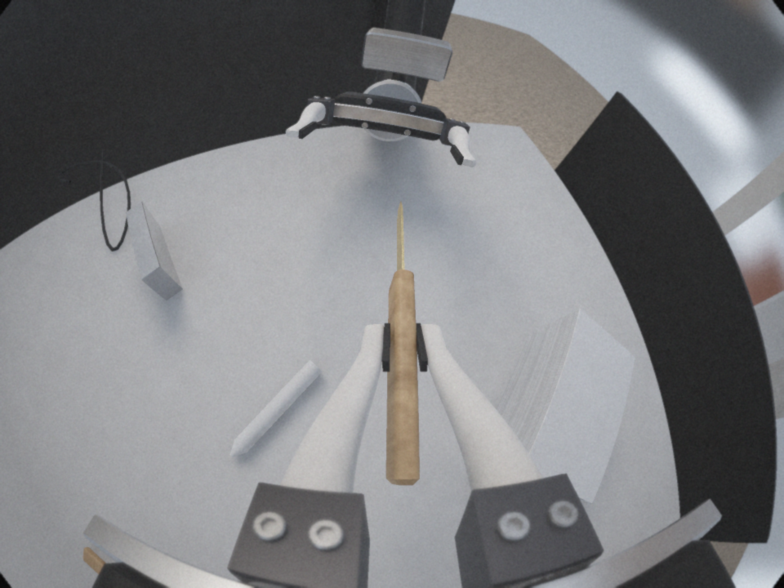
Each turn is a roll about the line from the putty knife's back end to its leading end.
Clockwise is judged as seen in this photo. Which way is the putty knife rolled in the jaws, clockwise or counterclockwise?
Clockwise
